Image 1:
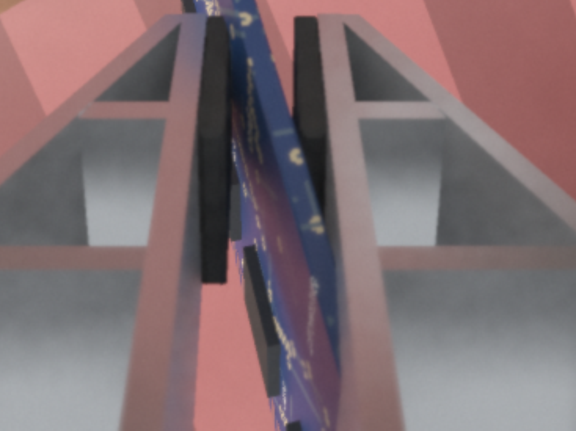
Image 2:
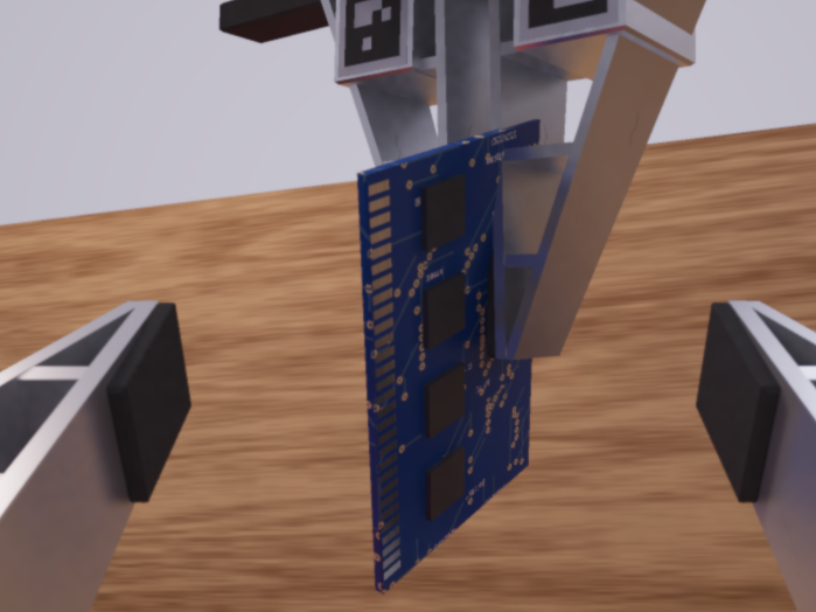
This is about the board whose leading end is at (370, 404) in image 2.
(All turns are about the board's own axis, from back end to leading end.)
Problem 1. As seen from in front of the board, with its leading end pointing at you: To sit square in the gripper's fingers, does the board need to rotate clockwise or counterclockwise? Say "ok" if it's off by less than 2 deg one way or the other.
counterclockwise

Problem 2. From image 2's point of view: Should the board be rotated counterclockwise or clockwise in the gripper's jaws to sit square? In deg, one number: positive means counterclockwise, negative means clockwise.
13

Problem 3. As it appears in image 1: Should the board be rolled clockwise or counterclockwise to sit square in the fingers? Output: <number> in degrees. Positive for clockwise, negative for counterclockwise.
13

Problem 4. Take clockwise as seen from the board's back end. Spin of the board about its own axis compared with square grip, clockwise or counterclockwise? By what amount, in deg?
counterclockwise, 13 deg

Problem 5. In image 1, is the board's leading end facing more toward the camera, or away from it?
away
